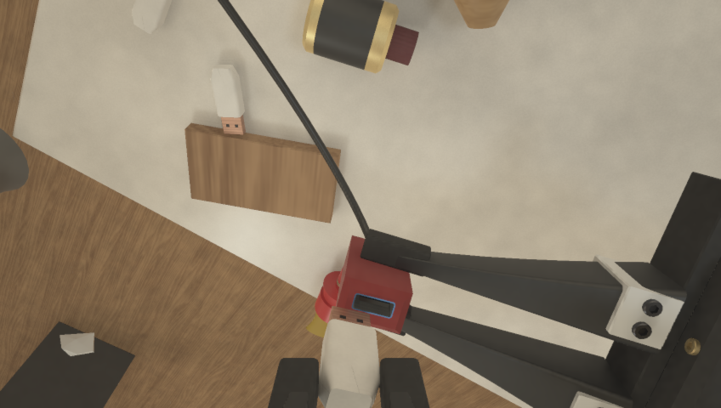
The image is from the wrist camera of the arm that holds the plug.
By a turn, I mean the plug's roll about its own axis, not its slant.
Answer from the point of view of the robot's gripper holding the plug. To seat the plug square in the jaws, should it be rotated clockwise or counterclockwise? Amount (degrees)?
14.0° counterclockwise

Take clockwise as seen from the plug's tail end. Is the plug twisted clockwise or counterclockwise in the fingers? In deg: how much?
14.0° clockwise
